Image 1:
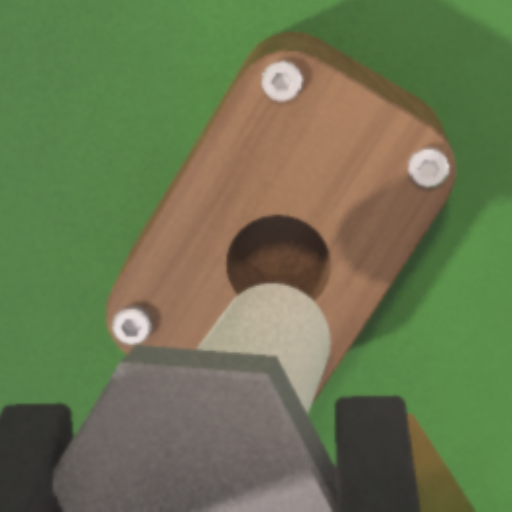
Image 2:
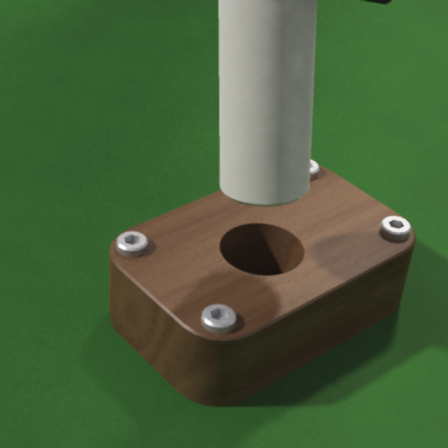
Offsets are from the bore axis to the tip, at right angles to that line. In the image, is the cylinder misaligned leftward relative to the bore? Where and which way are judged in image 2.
Yes
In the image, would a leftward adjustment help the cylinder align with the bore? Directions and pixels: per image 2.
No
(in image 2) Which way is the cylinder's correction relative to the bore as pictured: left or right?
Right
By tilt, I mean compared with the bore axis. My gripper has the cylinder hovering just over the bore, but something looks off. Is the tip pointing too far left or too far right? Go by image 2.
Too far right.
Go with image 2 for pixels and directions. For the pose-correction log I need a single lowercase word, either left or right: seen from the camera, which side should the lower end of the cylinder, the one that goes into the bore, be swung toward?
left
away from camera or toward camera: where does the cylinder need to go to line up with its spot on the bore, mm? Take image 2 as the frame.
away from camera, 4.1 mm
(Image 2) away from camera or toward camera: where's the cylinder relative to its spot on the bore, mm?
toward camera, 4.1 mm
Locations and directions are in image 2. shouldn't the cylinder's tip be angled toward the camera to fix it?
no
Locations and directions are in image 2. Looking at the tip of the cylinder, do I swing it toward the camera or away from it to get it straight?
Away
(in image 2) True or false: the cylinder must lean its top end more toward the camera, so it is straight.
True
